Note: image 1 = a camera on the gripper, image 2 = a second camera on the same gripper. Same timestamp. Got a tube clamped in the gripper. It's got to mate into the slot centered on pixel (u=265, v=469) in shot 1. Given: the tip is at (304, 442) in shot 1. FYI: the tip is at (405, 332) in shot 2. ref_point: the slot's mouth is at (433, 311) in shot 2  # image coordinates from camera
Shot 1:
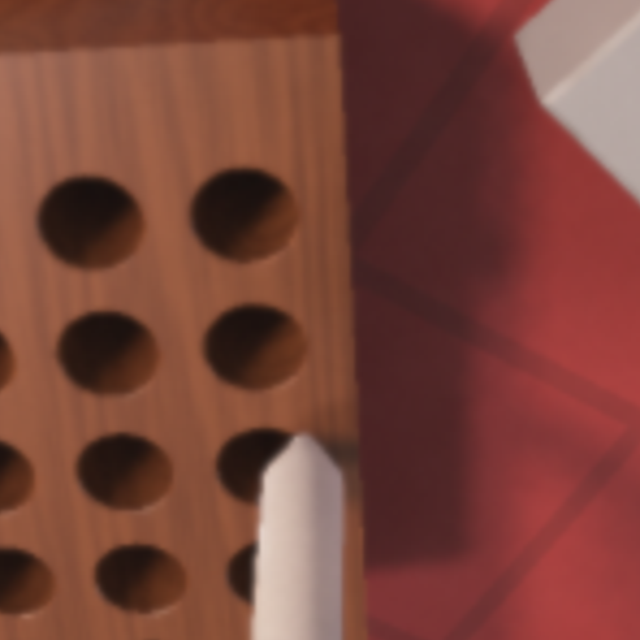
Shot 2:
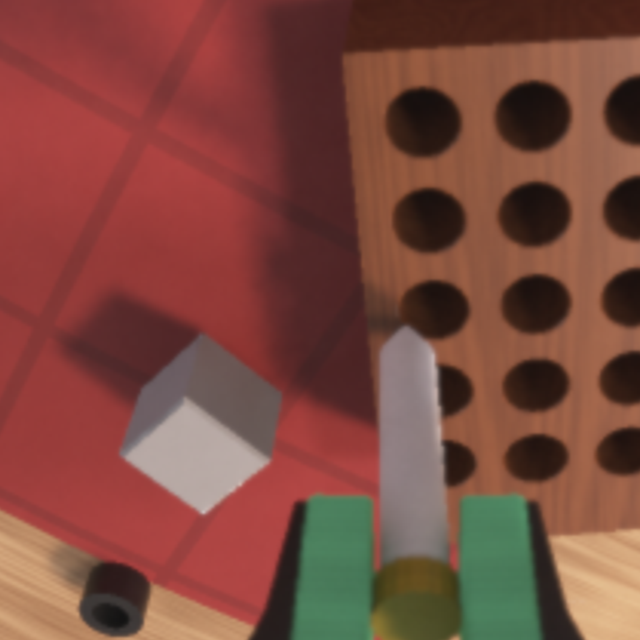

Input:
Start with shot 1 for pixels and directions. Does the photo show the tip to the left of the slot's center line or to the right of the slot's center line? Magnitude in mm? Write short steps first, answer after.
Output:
Tip at (304, 442), slot at (265, 469)
Gap along the axis ≈ 0.2 mm
Pushed straight in, it lands at (304, 441)
Its miss has a component of 39.1 px to the right
Scale that way ≈ 7.95 px/mm
Offset = 39.1 / 7.95 = 4.9 mm
Answer: right, 4.9 mm
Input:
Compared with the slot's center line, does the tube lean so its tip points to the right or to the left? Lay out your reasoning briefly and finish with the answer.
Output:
Tip at (304, 442)
30 mm back along its center line: (298, 603)
If it were straight, that would be at (306, 599)
The difference has a component of 8.0 px to the left
At about 9.18 px/mm, that's 8.0 / 9.18 = 0.9 mm
Its back end leans asin(0.9 / 30) = 2° that way, so its tip points to the right
Answer: right
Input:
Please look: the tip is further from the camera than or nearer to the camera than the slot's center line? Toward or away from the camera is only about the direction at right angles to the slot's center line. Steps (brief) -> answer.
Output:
Shot 1: tip at (304, 442), slot at (265, 469)
Shot 2: tip at (405, 332), slot at (433, 311)
Let g be the gap along the axis, d the offset away from shot 1's camera, and s the offset to the right in shot 1
s ≈ 4.9 mm
In shot 1 it looks -3.5 mm out along the axis: 0.59 g + 0.81 d - 0.02 s = -3.5
In shot 2 it looks 3.6 mm out along the axis: 0.54 g - 0.84 d - 0.03 s = 3.6
Solving: g = 0.2 mm, d = -4.3 mm
Answer: nearer
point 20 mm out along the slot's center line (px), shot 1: (263, 569)
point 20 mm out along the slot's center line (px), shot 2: (435, 378)
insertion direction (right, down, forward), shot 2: [0.00, -0.36, 0.93]
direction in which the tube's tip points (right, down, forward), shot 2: [-0.03, -0.34, 0.94]
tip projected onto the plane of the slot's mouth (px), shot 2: (405, 331)
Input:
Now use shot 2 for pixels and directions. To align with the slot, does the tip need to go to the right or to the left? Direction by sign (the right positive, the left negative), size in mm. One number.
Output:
5.0
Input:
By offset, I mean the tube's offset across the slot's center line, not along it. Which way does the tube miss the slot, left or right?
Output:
left
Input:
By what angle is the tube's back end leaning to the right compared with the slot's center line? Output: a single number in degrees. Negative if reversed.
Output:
2
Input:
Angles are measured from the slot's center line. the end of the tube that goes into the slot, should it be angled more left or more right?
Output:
right
